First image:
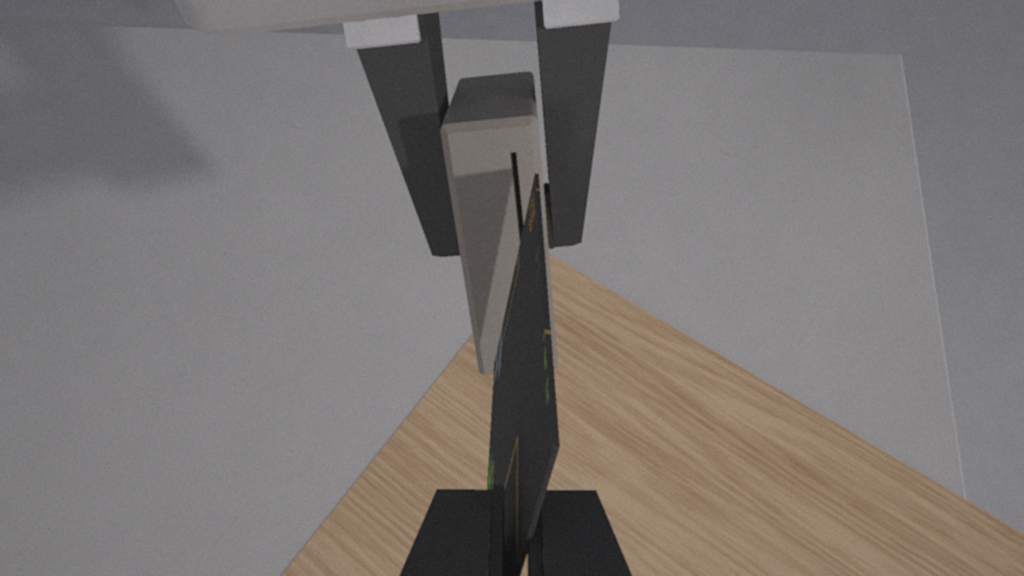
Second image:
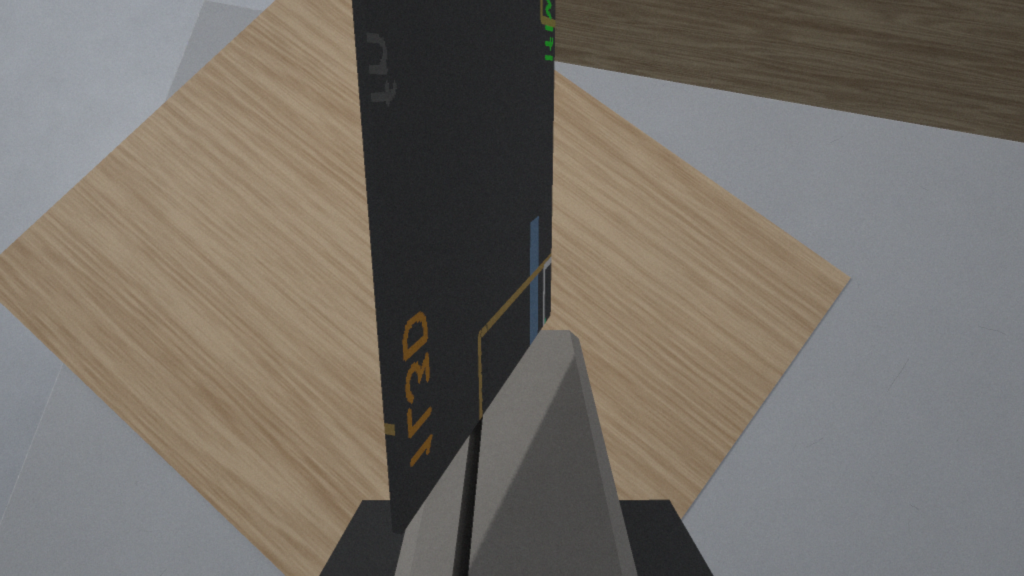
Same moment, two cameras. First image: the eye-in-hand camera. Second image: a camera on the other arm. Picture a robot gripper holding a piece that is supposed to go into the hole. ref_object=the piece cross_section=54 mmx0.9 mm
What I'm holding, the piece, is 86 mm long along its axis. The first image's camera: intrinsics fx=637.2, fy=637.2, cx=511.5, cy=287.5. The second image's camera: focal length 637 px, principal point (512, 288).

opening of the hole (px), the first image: (524, 257)
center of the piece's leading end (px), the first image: (514, 276)
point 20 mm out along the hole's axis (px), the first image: (524, 297)
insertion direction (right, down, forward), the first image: [0.01, -0.50, 0.87]
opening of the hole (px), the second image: (474, 440)
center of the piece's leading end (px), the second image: (496, 391)
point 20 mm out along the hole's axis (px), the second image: (470, 284)
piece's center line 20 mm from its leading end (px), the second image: (494, 232)
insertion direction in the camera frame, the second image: [0.00, 0.95, 0.31]
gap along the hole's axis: 5.5 mm
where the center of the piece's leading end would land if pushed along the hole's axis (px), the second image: (496, 430)
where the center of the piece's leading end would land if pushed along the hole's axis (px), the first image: (514, 265)
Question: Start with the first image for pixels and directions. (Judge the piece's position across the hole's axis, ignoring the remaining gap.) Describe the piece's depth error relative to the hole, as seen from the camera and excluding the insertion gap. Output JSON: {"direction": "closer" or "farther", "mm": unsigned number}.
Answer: {"direction": "farther", "mm": 2.4}
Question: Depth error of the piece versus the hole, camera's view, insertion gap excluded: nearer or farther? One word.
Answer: farther
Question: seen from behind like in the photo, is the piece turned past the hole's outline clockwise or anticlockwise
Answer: clockwise
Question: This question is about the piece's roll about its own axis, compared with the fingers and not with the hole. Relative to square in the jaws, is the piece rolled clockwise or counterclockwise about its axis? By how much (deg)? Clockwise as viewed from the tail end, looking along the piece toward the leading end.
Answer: 11 deg clockwise
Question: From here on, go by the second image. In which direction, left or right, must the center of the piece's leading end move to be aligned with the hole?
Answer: left
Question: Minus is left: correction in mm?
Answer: -2.7 mm
